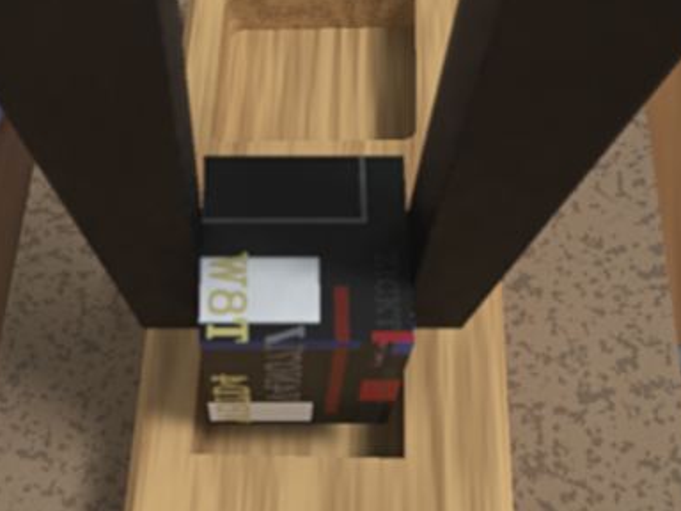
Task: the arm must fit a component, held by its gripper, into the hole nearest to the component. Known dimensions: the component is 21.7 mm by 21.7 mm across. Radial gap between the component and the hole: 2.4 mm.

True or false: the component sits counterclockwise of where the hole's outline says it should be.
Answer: True.
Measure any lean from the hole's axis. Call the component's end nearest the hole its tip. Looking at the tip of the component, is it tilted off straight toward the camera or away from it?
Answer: Away
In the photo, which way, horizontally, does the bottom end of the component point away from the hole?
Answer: Left
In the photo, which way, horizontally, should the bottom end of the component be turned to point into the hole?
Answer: Right
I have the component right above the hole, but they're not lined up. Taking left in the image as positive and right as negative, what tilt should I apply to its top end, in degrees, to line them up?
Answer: 4°
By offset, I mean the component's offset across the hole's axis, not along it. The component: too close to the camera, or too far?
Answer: Too far
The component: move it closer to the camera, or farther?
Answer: Closer
